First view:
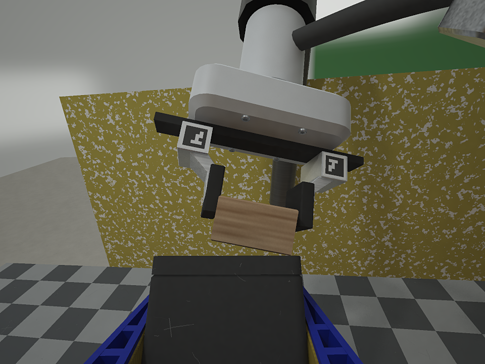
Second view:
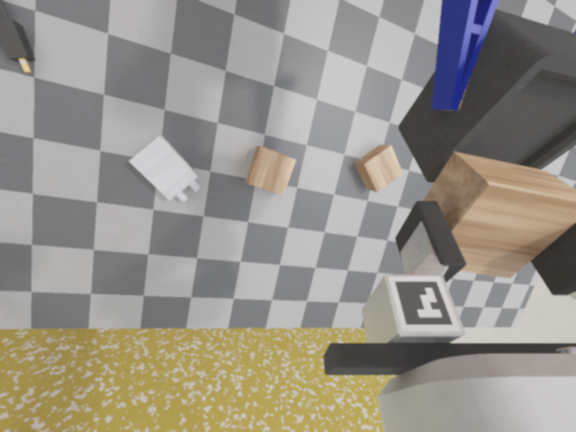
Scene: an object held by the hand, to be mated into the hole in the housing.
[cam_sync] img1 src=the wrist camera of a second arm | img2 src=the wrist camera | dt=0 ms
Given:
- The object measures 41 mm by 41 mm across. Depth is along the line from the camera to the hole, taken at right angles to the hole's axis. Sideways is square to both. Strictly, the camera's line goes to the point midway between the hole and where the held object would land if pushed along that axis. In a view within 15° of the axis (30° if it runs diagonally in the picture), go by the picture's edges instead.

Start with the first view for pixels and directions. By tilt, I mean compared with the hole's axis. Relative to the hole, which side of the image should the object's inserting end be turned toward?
Right
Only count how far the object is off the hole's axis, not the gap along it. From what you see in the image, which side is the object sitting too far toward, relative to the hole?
The right
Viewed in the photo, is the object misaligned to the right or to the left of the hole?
Right
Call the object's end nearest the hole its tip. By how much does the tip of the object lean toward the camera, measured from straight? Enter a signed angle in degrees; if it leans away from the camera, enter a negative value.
-16°
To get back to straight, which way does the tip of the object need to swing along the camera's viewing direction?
Toward the camera
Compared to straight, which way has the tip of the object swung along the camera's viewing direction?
Away from the camera
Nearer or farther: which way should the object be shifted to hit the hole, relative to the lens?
Nearer
